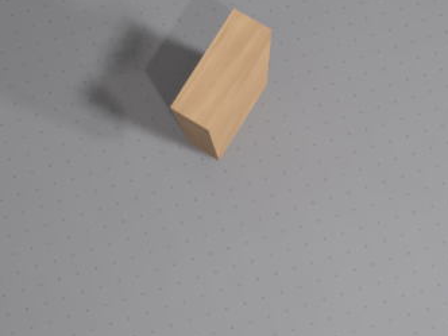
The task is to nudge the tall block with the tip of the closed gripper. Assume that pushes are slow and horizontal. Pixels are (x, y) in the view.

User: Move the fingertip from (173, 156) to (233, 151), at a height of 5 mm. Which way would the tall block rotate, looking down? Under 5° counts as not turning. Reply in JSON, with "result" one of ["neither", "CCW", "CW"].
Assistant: {"result": "CCW"}
